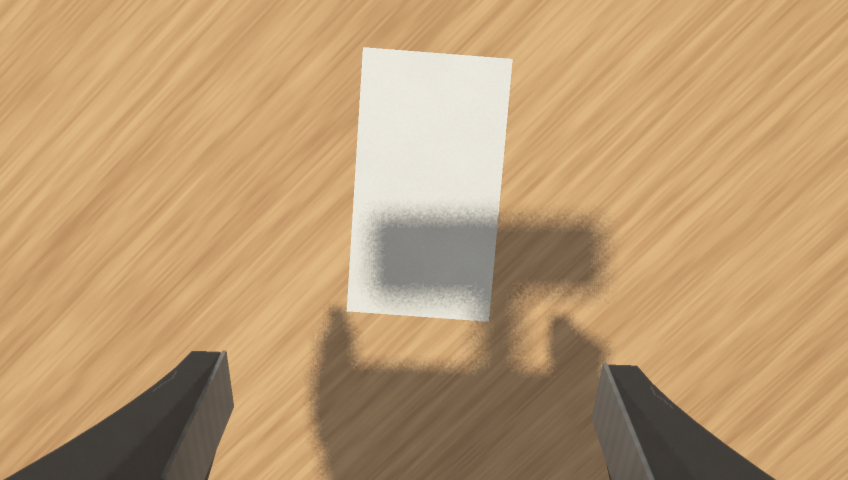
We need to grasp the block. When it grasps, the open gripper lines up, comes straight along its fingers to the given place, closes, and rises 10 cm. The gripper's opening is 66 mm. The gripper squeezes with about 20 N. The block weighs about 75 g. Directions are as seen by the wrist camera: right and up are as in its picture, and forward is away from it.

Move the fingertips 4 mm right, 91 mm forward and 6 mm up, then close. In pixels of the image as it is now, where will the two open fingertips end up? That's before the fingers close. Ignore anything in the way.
(331, 298) and (531, 304)

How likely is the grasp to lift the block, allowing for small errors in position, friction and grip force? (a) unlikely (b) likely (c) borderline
b
